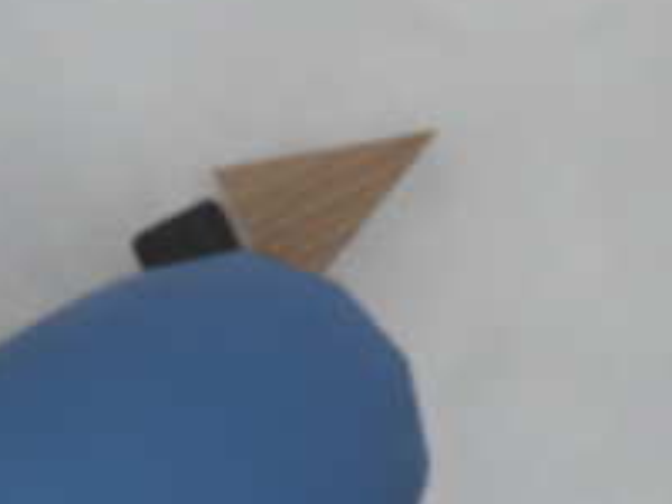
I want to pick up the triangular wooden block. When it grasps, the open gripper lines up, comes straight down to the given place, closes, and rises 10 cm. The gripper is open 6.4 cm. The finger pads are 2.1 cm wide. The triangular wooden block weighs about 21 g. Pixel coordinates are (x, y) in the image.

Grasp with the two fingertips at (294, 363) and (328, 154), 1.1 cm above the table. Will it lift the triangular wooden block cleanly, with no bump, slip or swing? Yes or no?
No
